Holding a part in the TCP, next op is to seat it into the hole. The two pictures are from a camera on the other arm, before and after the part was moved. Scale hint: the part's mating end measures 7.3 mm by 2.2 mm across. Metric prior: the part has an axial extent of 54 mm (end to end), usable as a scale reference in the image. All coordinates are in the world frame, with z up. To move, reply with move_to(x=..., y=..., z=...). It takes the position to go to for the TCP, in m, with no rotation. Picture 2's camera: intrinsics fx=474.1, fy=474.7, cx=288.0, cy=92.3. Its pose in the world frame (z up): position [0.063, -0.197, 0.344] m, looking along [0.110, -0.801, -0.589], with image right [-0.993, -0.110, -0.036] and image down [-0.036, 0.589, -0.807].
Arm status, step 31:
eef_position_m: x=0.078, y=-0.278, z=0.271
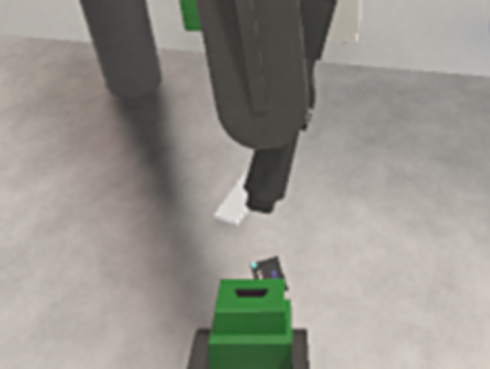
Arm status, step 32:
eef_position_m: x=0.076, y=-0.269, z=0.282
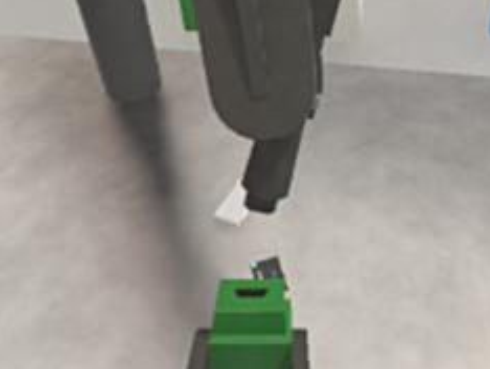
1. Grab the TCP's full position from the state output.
x=0.076, y=-0.269, z=0.282
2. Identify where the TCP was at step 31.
x=0.078, y=-0.278, z=0.271
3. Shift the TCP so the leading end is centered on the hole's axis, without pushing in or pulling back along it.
move_to(x=0.078, y=-0.267, z=0.283)
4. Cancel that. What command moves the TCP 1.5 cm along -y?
move_to(x=0.076, y=-0.284, z=0.282)
